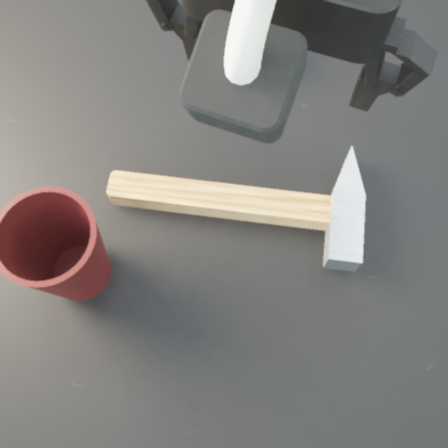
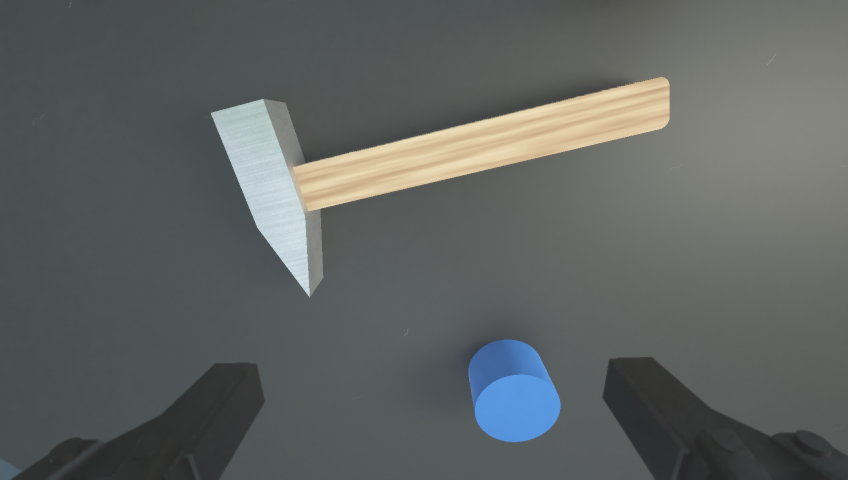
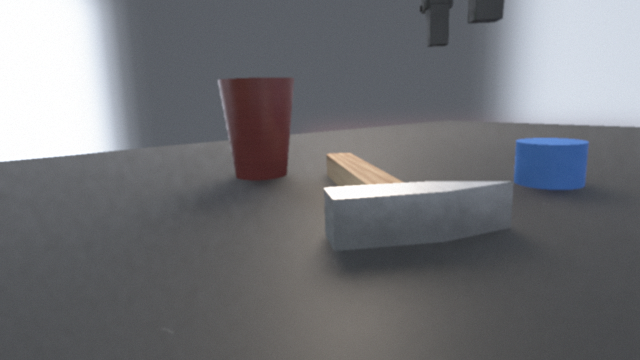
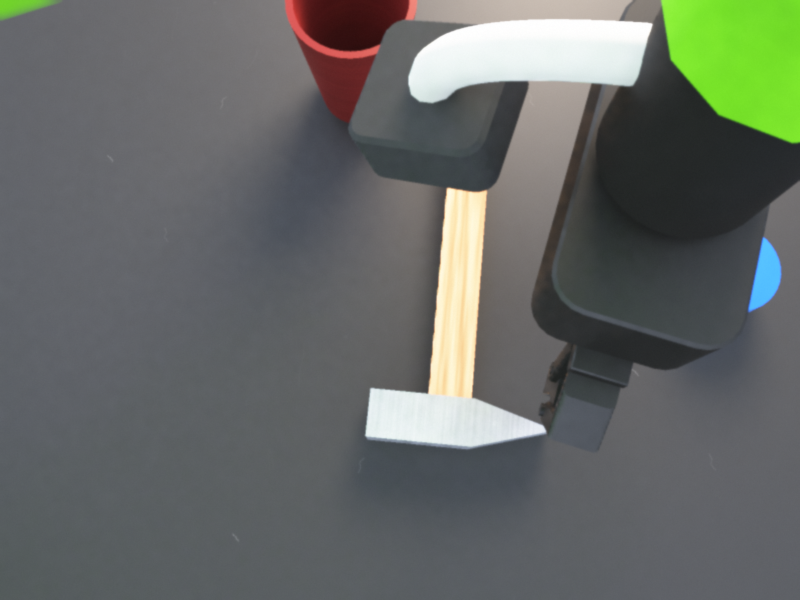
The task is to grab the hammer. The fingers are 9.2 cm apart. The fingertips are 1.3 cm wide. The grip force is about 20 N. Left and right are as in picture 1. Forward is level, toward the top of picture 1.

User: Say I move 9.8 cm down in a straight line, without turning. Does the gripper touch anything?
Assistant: Yes.
